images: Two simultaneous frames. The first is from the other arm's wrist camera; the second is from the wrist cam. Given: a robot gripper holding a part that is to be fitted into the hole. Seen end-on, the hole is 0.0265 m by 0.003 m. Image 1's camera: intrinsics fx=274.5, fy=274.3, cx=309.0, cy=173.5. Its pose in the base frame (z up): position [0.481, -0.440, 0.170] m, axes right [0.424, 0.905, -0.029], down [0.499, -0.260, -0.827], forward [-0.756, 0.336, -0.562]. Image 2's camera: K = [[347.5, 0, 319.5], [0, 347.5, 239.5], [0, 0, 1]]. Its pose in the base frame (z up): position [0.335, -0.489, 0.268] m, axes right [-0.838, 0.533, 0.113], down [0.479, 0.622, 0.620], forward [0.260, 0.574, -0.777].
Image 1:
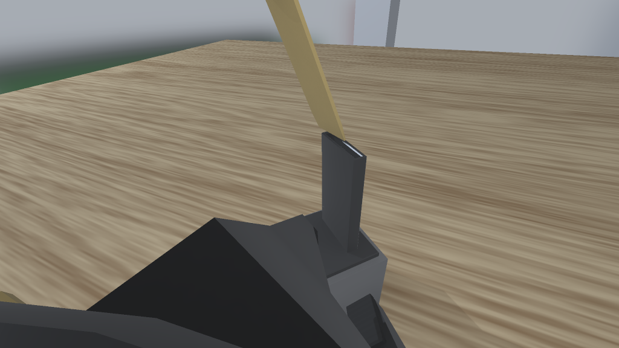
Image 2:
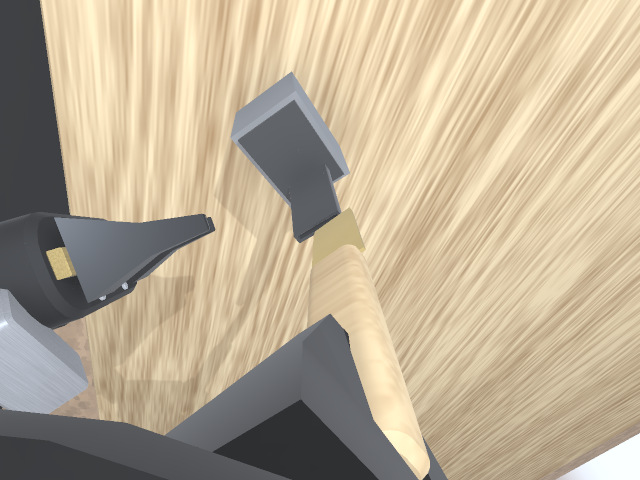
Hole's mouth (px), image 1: (342,143)
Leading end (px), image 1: (331,133)
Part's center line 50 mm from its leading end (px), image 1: (290,25)
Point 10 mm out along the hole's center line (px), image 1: (343,123)
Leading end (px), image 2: (332,219)
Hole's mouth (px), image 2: (318,227)
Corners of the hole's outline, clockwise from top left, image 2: (297,236), (336,214), (339,217), (300,240)
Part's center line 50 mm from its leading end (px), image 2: (336,253)
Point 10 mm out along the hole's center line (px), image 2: (320,238)
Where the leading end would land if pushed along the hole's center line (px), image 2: (332,218)
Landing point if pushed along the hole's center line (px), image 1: (331,135)
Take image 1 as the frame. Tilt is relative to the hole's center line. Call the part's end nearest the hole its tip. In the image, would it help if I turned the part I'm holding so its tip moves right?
No
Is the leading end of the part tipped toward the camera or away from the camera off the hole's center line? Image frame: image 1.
Away
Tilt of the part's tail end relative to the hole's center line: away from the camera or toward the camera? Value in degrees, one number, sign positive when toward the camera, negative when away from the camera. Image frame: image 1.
6
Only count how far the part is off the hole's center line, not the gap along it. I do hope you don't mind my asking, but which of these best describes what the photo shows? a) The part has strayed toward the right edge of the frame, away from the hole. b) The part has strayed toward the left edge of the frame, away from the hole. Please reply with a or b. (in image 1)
b
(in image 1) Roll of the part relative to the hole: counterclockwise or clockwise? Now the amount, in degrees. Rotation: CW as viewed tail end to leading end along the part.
Counterclockwise, 3°
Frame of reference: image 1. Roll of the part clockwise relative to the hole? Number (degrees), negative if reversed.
-3
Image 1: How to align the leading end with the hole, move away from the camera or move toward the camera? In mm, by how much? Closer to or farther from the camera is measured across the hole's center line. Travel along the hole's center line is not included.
Toward, 8.1 mm
